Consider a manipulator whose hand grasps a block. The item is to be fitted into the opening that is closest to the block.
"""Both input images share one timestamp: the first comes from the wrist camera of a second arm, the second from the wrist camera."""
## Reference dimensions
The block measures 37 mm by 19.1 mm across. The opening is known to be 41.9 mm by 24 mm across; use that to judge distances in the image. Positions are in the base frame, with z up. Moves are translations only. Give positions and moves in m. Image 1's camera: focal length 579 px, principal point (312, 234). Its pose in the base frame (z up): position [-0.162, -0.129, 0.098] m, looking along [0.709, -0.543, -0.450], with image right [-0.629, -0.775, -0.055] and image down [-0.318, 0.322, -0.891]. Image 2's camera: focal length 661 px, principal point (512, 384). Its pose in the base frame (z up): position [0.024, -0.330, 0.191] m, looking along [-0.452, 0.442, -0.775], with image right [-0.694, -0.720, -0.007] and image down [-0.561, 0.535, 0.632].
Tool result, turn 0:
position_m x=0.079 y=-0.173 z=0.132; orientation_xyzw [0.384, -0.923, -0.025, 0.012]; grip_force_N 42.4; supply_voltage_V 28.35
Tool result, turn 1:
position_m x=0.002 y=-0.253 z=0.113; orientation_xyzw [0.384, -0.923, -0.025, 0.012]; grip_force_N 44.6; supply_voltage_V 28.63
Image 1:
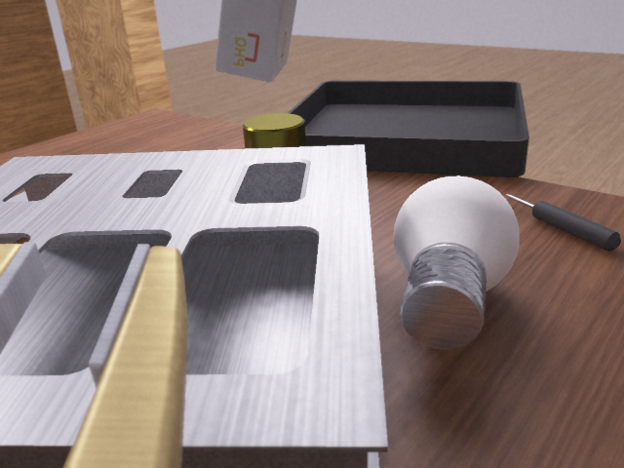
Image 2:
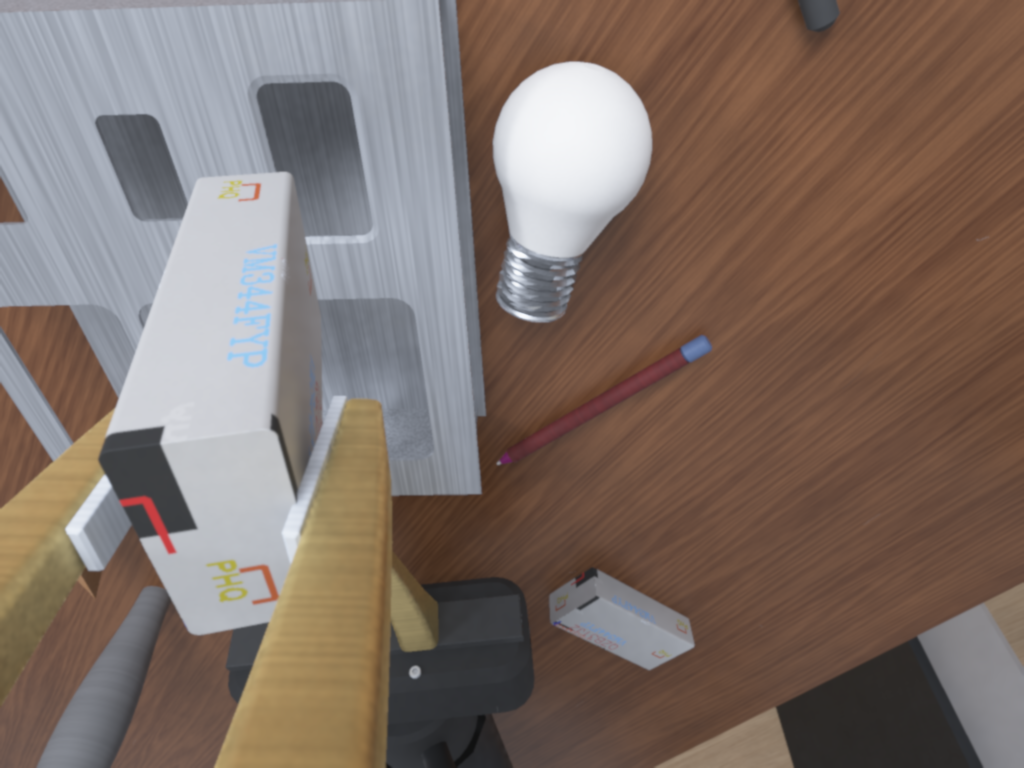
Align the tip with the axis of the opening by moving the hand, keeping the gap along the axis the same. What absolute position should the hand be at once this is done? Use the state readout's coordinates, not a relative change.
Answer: x=0.003 y=-0.257 z=0.113

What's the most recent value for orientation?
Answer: [0.384, -0.923, -0.025, 0.012]
